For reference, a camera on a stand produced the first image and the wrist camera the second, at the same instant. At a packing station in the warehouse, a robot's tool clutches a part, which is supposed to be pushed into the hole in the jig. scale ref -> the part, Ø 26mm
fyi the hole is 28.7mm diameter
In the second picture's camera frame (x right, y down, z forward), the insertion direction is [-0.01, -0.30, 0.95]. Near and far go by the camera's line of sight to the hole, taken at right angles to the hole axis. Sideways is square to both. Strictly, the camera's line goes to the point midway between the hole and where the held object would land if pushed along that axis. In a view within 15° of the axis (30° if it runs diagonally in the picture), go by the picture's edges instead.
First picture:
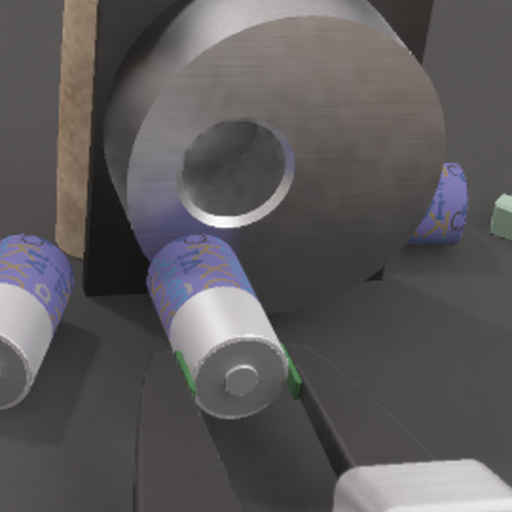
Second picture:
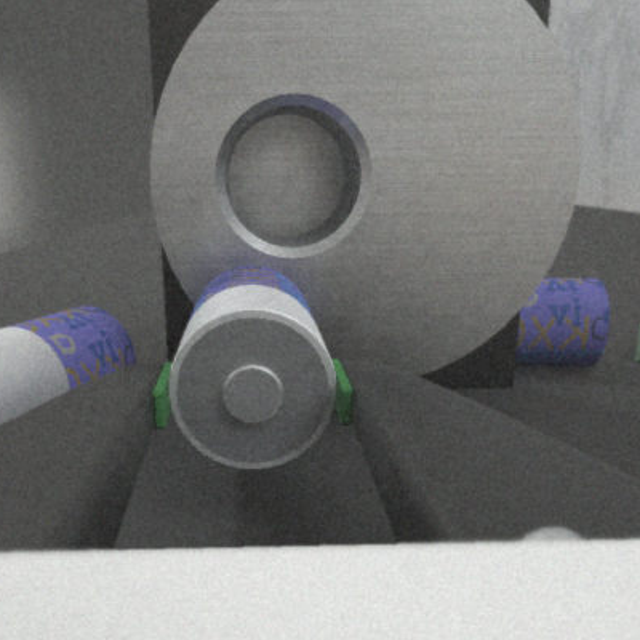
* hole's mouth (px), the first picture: [236, 173]
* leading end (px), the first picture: [192, 274]
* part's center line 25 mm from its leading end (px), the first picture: [215, 324]
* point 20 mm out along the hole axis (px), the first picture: [256, 211]
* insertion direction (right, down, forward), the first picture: [-0.27, -0.62, 0.74]
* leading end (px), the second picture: [251, 324]
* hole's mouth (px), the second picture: [293, 178]
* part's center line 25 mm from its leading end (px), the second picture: [251, 352]
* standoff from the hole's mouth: 0 mm
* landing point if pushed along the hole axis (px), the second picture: [251, 324]
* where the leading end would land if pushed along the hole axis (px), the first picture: [192, 274]

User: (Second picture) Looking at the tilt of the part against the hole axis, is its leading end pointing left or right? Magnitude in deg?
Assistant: 0°

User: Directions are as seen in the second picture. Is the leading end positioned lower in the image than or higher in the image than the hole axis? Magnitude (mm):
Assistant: 31 mm lower

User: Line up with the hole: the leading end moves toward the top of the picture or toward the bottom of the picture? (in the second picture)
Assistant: up

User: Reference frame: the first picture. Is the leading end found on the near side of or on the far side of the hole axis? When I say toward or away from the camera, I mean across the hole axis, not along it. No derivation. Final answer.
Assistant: far side

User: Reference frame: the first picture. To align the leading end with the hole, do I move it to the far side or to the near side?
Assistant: near side
